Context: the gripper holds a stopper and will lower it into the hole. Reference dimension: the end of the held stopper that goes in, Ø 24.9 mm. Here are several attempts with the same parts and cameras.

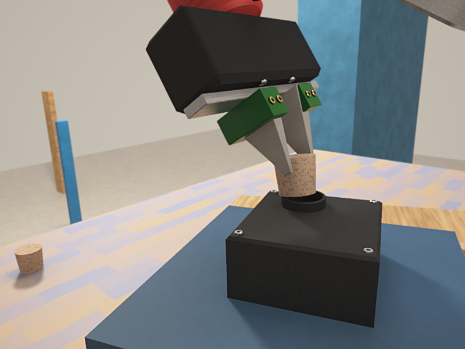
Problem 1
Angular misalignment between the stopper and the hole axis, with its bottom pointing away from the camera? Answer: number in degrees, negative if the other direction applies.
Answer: -8
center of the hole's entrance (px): (303, 195)
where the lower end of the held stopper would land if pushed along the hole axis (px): (297, 197)
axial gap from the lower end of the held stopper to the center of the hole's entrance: 2.8 mm

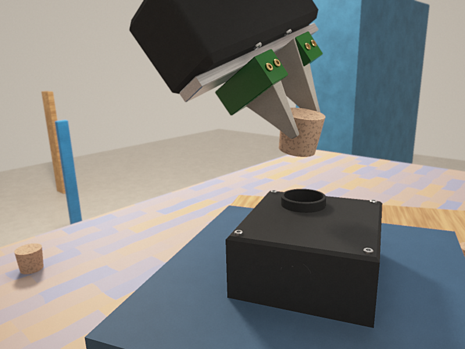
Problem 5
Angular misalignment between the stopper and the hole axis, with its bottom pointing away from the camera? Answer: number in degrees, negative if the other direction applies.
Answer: 7
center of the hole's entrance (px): (303, 195)
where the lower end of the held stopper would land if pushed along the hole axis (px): (295, 194)
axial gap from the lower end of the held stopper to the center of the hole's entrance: 29.3 mm

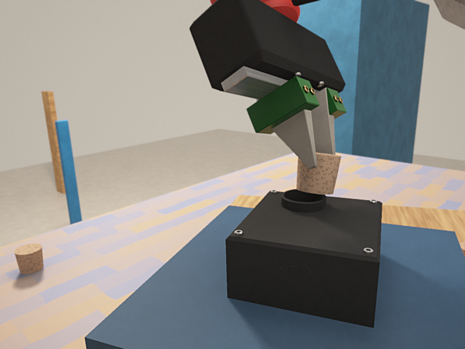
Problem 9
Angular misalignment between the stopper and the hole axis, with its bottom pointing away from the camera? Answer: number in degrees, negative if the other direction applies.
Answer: -10
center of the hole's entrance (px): (303, 195)
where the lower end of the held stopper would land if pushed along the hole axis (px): (314, 197)
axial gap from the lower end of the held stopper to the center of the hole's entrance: 4.3 mm

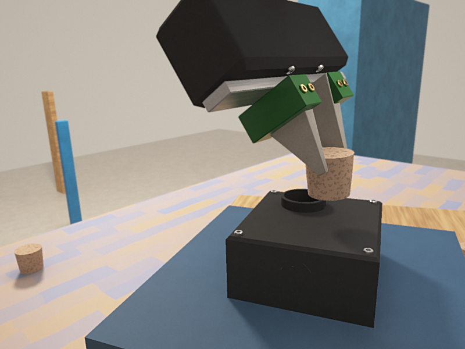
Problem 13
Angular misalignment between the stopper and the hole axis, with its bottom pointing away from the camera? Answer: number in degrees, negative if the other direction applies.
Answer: 1
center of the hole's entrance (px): (303, 195)
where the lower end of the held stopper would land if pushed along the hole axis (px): (327, 211)
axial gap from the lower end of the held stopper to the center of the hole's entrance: 11.0 mm

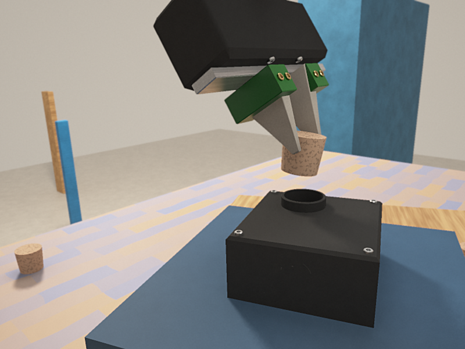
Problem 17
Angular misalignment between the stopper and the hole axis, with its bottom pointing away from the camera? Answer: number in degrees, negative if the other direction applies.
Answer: -2
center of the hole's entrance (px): (303, 195)
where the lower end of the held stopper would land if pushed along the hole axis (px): (298, 195)
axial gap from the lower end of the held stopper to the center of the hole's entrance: 16.0 mm

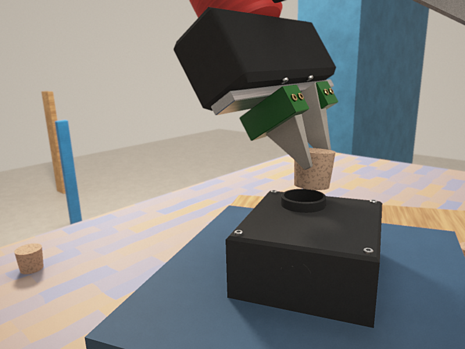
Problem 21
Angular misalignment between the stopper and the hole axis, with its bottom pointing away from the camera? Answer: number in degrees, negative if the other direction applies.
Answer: -5
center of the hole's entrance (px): (303, 195)
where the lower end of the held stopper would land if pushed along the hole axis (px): (311, 191)
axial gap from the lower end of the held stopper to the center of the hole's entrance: 3.5 mm

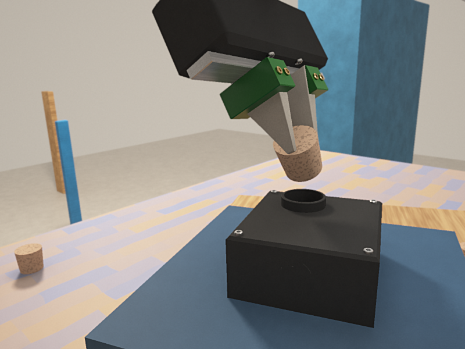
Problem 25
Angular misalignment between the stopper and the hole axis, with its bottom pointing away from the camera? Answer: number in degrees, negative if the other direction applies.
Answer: 28
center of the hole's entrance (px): (303, 195)
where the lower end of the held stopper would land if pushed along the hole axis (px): (302, 197)
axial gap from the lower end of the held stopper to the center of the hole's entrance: 18.8 mm

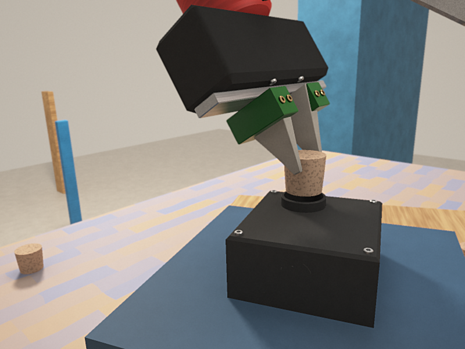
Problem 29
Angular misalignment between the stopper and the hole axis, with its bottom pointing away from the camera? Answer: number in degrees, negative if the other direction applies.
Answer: 0
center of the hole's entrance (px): (303, 195)
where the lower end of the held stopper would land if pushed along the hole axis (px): (303, 195)
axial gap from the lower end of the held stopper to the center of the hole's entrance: 3.4 mm
